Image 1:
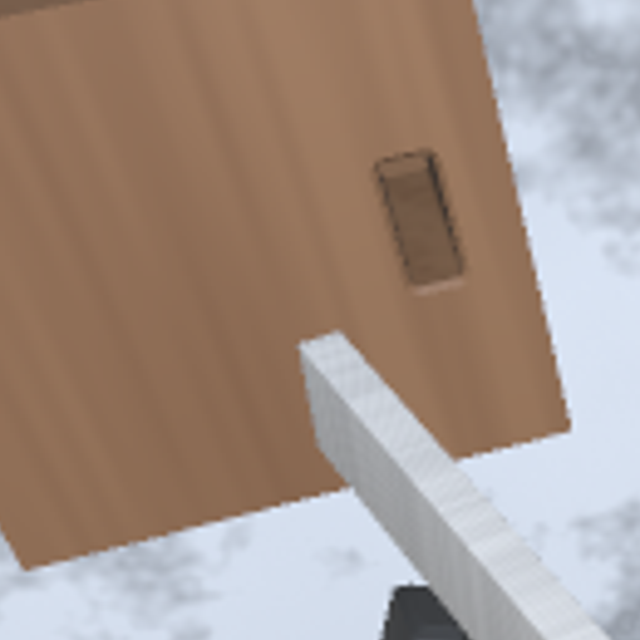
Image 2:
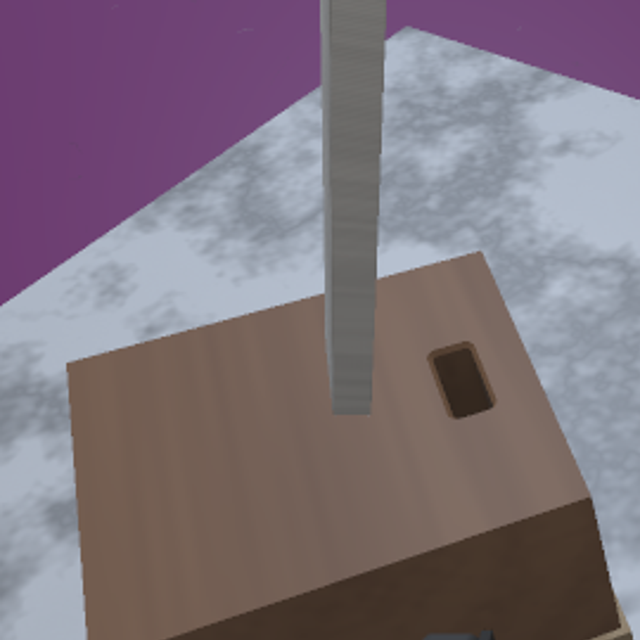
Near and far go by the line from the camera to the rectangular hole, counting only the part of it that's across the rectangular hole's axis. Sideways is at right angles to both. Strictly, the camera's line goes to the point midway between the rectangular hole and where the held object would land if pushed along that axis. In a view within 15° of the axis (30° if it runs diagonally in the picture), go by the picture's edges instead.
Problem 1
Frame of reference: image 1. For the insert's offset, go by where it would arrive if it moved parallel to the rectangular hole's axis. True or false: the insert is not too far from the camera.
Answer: False
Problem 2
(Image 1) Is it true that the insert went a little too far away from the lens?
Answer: Yes
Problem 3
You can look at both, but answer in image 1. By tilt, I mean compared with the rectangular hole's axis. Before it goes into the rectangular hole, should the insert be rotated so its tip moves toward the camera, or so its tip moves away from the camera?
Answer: It should be rotated so its tip moves away from the camera.
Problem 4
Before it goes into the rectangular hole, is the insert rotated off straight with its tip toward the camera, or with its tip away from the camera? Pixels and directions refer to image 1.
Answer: It's rotated with its tip toward the camera.
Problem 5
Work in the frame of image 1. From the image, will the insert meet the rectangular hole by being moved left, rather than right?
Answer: No
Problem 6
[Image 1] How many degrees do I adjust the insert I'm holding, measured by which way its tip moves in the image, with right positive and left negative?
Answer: 18°
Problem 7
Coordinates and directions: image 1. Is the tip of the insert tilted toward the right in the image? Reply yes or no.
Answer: no
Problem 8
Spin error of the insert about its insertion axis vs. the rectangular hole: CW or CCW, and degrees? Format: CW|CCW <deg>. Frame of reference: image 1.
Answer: CW 7
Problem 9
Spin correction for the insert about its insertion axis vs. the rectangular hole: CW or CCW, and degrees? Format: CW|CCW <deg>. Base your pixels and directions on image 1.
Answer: CCW 7
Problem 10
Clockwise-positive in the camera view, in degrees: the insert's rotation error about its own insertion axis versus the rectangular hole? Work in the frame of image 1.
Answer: 7°
